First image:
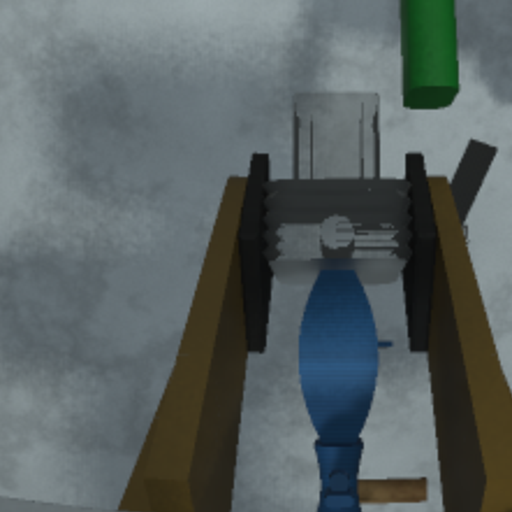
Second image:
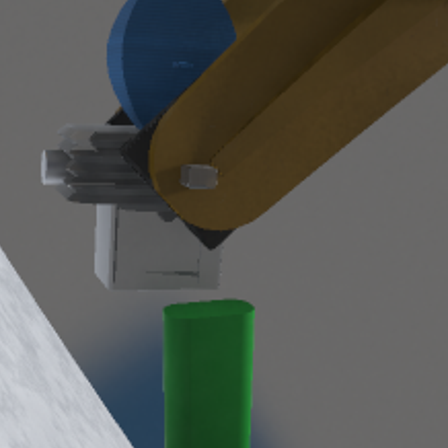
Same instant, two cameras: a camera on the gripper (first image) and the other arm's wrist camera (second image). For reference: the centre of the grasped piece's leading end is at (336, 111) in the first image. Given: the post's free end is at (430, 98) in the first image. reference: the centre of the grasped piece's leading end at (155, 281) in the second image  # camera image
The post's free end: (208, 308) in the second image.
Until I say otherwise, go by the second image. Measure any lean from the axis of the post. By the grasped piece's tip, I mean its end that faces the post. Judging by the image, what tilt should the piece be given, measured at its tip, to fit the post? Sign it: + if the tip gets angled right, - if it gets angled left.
4°

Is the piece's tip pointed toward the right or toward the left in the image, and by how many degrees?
Toward the left, 4°
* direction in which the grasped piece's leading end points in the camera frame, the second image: [-0.08, 0.92, 0.38]
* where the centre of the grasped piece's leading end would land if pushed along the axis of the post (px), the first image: (336, 106)
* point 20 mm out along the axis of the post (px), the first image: (434, 235)
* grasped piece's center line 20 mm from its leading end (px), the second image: (163, 157)

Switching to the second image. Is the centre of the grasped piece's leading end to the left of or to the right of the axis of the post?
left

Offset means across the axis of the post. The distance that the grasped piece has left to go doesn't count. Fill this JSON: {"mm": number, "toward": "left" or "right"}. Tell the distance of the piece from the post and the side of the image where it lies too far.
{"mm": 8.2, "toward": "left"}

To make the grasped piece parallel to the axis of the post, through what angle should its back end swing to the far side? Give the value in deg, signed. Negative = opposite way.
-1

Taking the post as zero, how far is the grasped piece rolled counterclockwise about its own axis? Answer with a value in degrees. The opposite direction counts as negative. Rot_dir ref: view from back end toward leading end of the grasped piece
2

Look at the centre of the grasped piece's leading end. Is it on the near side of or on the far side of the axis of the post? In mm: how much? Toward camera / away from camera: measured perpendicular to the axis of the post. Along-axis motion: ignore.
11.9 mm to the far side

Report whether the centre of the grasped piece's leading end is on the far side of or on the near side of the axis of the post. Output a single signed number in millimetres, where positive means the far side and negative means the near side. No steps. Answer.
11.9
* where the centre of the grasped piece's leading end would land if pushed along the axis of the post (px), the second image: (155, 286)
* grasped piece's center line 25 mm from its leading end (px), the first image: (337, 278)

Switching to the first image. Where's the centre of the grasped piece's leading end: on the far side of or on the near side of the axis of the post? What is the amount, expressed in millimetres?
3.4 mm to the far side

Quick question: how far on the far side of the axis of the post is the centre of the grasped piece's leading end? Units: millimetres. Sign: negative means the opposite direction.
3.4
